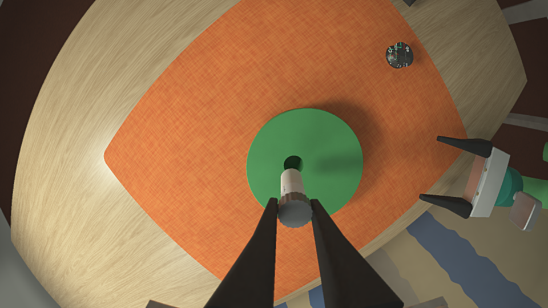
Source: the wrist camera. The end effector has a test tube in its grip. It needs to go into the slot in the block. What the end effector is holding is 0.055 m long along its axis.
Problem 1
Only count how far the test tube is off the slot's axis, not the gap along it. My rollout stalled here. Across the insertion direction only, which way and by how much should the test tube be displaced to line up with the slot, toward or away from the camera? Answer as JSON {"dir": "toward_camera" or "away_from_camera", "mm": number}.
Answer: {"dir": "toward_camera", "mm": 4.2}
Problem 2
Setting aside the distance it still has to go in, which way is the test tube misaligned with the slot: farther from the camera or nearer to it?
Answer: Farther
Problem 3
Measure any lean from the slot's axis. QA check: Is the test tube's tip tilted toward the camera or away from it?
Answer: The tip is tilted 6° toward the camera.
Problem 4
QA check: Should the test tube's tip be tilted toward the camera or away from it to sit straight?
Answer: The tip should be tilted 6° away from the camera.
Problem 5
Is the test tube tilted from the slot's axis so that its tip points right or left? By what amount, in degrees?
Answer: Right, 4°
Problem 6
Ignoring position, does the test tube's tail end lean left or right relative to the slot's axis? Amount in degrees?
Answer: Left, 4°
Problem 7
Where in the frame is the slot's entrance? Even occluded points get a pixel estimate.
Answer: (293, 165)
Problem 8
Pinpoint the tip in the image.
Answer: (291, 177)
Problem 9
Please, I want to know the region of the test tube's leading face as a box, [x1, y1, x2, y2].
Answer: [281, 169, 300, 186]
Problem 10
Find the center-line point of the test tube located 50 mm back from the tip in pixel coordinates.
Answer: (294, 210)
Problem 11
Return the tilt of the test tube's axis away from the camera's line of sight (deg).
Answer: 26°
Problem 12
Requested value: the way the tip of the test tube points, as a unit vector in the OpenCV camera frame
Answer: [0.03, -0.33, 0.94]
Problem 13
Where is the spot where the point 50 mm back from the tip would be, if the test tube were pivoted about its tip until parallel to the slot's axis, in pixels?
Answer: (297, 202)
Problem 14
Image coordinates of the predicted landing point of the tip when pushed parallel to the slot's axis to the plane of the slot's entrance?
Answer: (289, 170)
